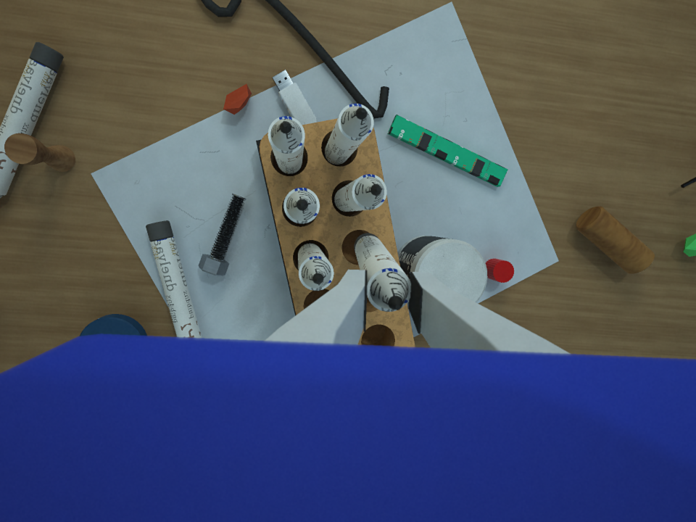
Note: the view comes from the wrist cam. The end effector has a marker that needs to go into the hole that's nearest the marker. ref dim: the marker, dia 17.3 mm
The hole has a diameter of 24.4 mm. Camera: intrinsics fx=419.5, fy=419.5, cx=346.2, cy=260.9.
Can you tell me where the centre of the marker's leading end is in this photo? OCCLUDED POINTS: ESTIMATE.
[367, 246]

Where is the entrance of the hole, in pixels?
[359, 247]

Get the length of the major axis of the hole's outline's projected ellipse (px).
35 px

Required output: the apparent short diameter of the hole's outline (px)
35 px

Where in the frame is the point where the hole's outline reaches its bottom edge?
[359, 265]

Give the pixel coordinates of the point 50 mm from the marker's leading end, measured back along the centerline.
[374, 260]

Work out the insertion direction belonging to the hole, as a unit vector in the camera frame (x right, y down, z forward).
[-0.12, -0.11, 0.99]

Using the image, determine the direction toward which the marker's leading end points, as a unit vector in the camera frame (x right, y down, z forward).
[-0.03, -0.19, 0.98]

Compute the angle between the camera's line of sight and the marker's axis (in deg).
10°

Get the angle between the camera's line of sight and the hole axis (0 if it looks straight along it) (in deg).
10°

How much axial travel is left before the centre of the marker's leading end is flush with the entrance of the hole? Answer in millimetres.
Hard to tell when looking along the axis: probably 4 to 34 mm. A side view would help.

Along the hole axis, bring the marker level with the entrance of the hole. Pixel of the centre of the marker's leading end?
[362, 244]

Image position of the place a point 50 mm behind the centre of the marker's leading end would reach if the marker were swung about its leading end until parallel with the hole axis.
[383, 253]

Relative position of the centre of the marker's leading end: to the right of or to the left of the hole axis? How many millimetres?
Right, 2.4 mm

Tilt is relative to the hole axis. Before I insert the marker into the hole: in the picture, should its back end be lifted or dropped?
Lifted

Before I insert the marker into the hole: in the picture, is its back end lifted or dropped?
Dropped

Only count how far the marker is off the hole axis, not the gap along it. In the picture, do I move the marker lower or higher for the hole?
Move it lower in the picture.

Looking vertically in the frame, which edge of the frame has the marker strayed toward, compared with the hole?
The top edge

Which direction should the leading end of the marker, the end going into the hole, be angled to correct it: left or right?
left
